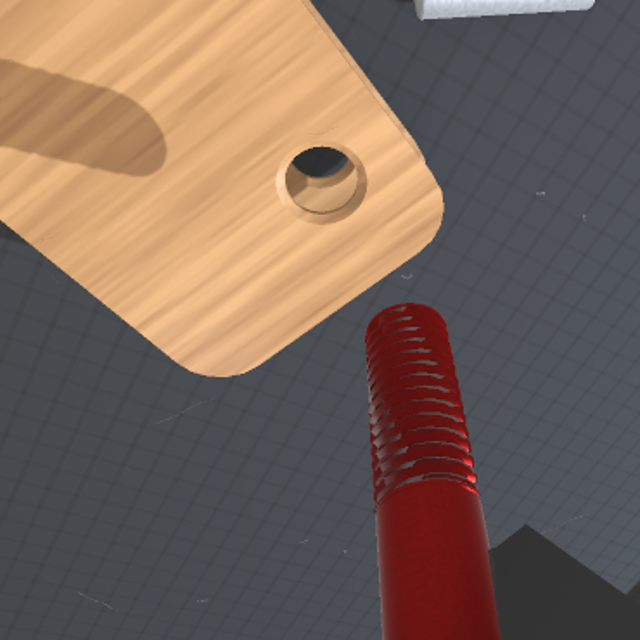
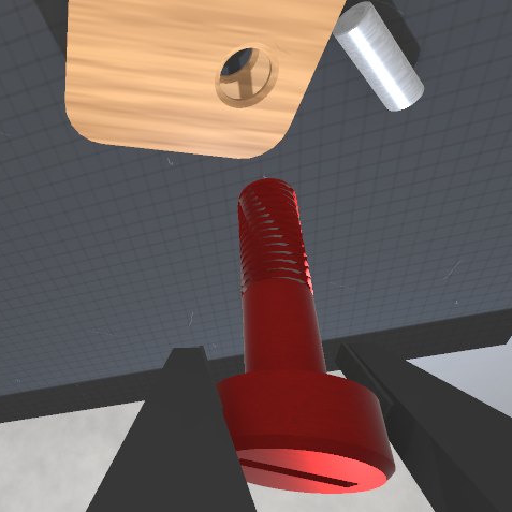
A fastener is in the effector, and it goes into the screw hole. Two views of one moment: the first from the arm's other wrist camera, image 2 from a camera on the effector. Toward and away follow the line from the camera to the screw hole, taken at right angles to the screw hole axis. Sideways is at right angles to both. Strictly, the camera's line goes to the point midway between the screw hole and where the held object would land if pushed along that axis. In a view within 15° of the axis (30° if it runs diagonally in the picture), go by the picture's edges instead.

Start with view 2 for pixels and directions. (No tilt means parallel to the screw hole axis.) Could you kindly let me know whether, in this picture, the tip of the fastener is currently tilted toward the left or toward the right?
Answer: The tip is tilted toward the right.

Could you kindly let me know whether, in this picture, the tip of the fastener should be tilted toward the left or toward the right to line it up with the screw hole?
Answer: The tip should be tilted toward the left.

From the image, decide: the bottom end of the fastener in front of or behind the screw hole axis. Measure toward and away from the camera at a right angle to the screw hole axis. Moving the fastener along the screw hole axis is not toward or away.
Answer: Behind

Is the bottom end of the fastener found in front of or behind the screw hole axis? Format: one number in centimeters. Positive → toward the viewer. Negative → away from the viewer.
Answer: -1.6
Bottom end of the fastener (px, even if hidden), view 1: (406, 330)
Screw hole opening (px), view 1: (322, 183)
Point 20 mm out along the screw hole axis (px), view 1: (325, 219)
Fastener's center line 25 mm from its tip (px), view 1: (420, 445)
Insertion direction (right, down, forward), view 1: [-0.17, -0.45, 0.88]
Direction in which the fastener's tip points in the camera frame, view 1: [-0.11, -0.62, 0.77]
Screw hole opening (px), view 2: (246, 77)
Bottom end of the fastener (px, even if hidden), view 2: (265, 198)
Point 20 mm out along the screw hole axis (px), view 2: (263, 101)
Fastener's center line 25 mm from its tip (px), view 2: (272, 264)
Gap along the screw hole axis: 4.1 cm
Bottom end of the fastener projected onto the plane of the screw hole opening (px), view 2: (234, 133)
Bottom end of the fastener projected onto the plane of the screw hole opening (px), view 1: (381, 236)

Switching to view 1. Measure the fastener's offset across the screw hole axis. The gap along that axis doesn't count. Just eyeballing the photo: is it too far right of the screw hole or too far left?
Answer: It's too far right.

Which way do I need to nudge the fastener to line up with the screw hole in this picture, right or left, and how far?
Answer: Left, 11 mm

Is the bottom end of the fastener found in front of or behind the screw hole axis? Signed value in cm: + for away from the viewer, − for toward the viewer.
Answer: 1.6
